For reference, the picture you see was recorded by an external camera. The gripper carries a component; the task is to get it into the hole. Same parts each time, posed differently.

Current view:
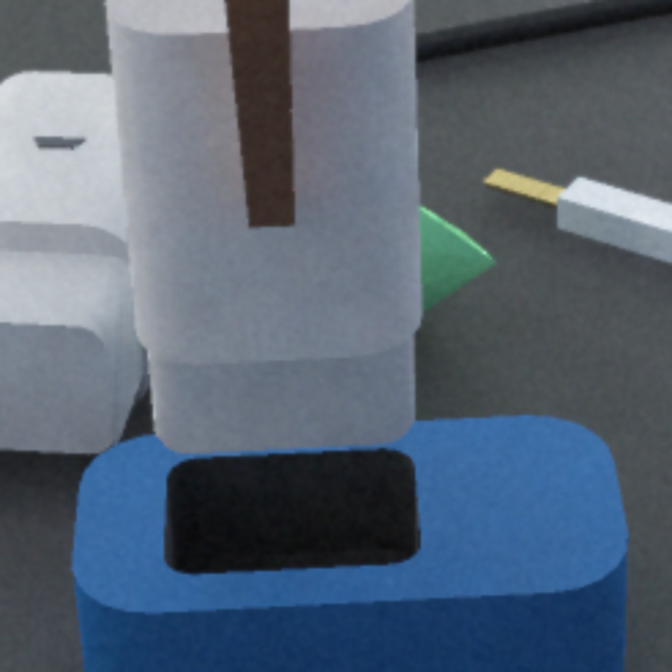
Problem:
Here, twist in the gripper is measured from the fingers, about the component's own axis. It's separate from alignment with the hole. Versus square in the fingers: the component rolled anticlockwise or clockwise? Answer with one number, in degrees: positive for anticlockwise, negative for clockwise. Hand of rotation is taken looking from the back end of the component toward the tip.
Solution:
0
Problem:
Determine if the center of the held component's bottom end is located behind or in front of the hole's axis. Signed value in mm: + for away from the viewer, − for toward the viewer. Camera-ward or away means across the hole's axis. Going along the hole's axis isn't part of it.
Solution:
0.0
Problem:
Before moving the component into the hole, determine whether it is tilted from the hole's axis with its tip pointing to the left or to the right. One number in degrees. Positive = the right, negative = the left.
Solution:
0
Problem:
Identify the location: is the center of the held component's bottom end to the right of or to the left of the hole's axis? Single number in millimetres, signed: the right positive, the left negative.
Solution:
0.0
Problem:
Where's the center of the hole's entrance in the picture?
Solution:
[291, 509]
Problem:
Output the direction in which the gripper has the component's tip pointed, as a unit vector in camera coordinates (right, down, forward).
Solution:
[0.02, 0.87, 0.49]

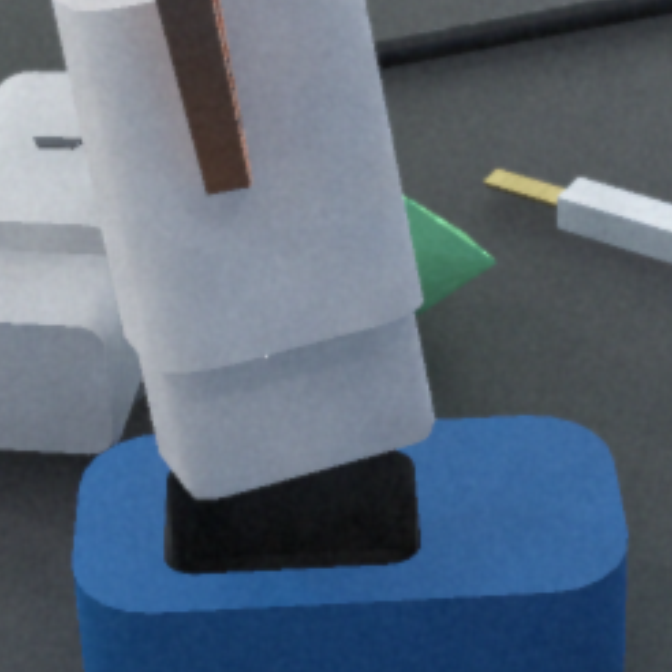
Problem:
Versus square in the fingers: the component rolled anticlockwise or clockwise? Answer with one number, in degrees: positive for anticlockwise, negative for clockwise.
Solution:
16
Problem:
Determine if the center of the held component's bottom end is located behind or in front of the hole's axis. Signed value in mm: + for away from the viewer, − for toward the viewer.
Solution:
-4.4
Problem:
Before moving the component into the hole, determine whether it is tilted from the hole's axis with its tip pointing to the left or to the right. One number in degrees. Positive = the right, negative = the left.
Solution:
8
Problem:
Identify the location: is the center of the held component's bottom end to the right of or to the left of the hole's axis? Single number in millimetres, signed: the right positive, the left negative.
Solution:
1.1
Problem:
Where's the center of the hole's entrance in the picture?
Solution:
[291, 509]
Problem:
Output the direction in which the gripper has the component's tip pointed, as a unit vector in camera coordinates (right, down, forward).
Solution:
[0.19, 0.97, 0.17]

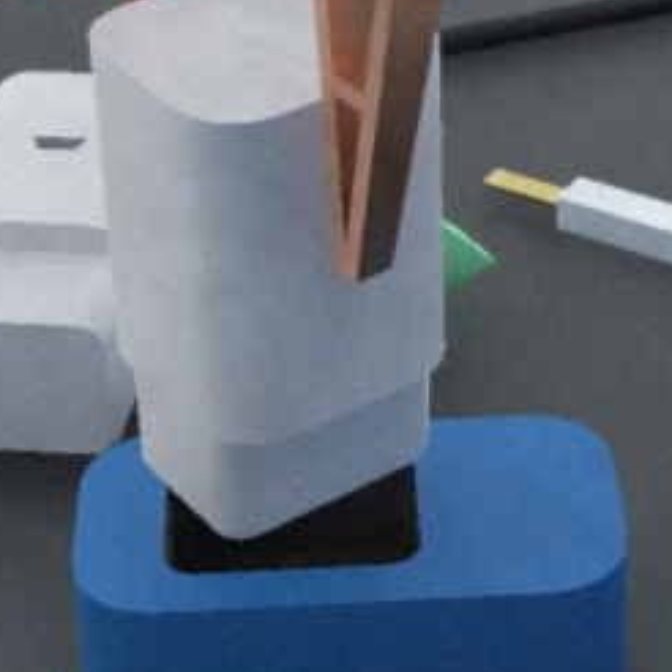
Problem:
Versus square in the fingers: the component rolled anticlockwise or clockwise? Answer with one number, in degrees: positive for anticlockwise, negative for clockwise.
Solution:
0
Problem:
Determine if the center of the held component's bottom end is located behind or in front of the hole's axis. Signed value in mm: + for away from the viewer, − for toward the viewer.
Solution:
0.1
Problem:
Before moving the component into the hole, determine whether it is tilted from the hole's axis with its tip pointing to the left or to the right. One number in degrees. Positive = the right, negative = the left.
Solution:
0
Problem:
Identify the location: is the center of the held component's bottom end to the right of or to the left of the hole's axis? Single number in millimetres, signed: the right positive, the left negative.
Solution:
-0.2
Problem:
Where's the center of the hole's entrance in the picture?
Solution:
[291, 509]
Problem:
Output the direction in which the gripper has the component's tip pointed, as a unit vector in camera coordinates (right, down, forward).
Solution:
[0.02, 0.87, 0.49]

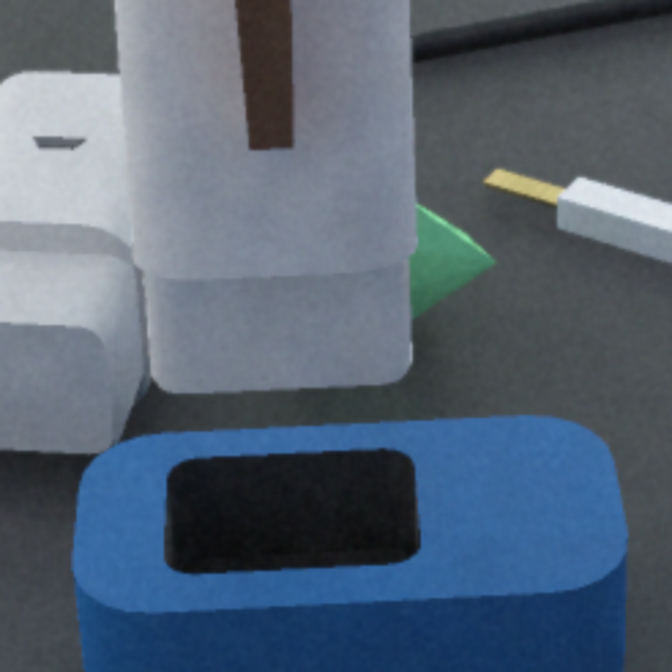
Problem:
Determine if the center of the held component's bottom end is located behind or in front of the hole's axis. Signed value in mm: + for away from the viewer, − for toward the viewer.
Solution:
2.3
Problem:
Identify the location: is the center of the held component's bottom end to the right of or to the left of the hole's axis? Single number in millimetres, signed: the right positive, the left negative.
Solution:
0.0
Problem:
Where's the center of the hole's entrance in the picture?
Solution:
[291, 509]
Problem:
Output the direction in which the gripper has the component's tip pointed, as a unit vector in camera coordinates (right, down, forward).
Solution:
[0.03, 0.95, 0.31]

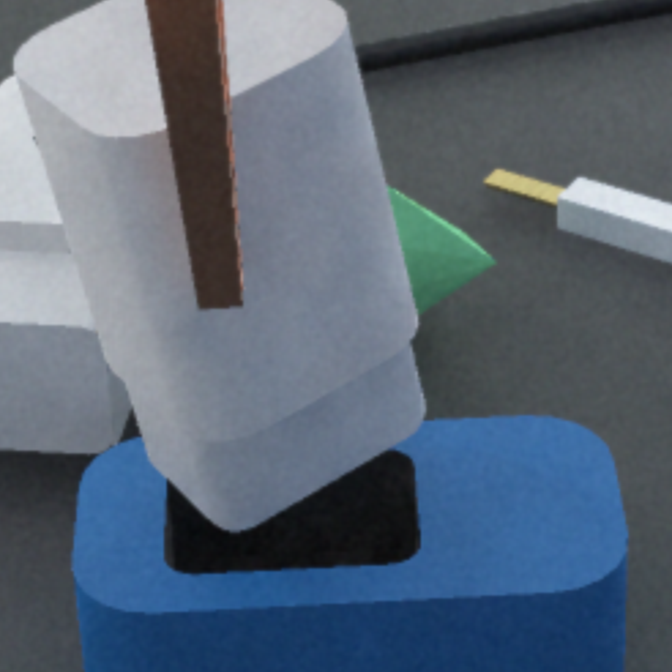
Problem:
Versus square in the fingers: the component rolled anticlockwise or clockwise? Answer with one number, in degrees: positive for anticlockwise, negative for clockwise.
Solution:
30
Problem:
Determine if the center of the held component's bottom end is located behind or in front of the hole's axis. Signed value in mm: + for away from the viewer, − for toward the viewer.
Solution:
4.2
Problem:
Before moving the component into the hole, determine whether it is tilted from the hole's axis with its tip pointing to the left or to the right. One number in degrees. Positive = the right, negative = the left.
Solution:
10
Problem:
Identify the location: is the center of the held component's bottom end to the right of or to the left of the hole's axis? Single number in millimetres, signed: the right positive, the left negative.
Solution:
0.2
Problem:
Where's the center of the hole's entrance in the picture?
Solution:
[291, 509]
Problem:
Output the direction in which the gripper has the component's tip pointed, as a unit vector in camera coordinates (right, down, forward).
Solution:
[0.19, 0.84, 0.50]

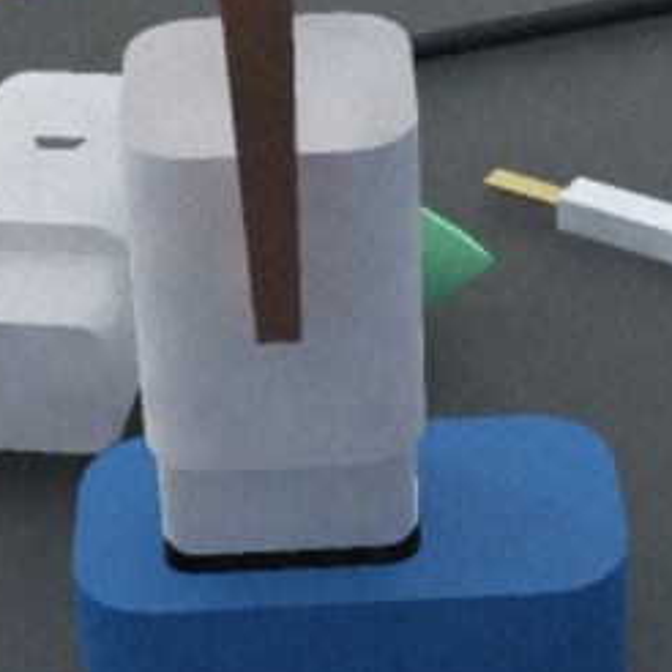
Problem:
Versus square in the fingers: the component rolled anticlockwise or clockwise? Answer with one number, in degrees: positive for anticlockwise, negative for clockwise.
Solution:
0
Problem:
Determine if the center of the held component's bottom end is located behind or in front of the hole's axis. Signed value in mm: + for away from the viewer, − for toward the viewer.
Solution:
0.0
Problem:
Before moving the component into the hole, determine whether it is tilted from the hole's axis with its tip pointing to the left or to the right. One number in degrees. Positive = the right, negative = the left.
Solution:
0
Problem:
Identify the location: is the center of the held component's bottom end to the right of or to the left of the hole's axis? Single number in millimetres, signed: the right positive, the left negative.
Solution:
0.0
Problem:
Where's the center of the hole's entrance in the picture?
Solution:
[291, 509]
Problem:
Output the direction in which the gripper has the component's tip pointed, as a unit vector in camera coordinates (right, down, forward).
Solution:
[0.02, 0.87, 0.49]

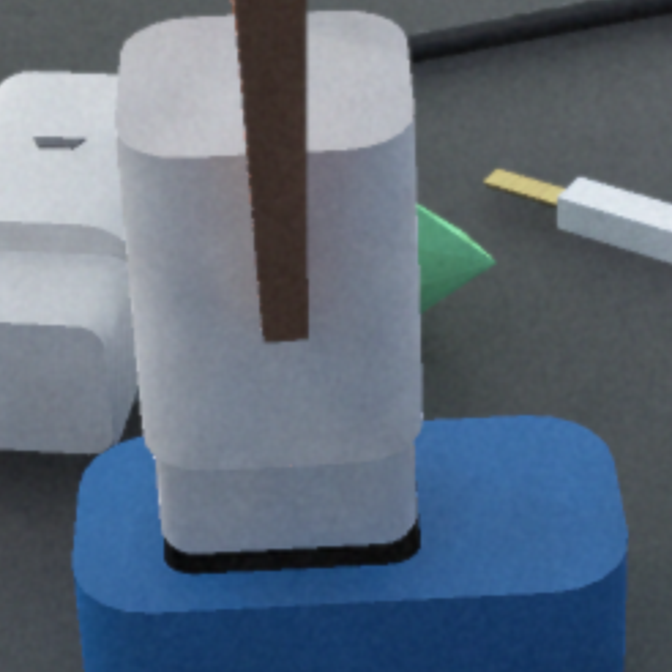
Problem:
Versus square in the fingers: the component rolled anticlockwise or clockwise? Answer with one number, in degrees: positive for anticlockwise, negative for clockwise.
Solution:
-3
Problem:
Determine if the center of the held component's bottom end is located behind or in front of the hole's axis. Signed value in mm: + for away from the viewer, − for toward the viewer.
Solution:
-0.1
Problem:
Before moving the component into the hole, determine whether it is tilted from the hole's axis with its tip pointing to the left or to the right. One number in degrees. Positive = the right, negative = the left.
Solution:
0
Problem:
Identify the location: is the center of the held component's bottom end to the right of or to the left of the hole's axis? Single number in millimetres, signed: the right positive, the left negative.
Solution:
-0.2
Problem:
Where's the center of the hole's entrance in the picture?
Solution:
[291, 509]
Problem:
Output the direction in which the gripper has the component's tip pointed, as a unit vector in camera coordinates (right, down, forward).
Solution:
[0.02, 0.87, 0.49]

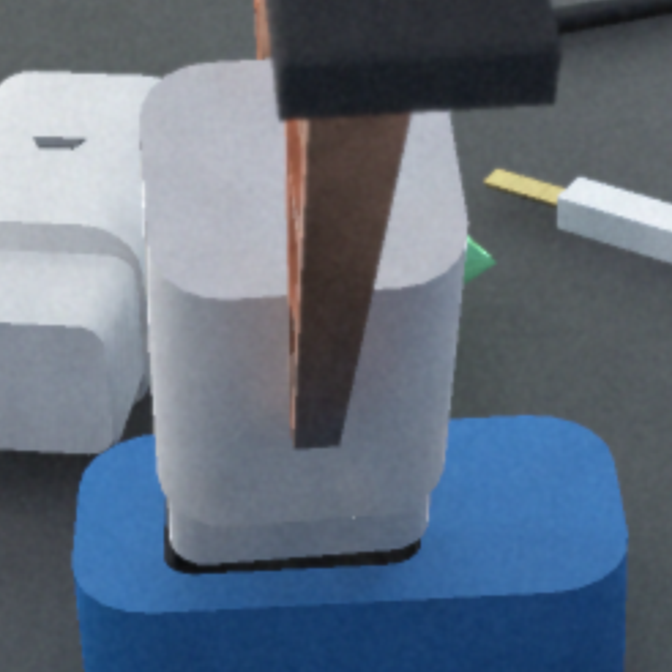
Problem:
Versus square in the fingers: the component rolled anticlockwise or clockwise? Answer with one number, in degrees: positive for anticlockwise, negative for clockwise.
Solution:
0
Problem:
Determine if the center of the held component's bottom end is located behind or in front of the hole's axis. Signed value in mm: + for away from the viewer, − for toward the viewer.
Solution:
-4.5
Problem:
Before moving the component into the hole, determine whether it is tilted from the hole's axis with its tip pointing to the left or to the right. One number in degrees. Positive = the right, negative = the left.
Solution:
-3
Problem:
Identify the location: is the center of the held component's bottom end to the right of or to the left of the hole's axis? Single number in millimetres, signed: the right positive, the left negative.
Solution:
0.4
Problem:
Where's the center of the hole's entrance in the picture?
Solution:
[291, 509]
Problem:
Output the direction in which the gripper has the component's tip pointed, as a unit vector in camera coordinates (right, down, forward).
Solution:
[-0.05, 0.67, 0.74]
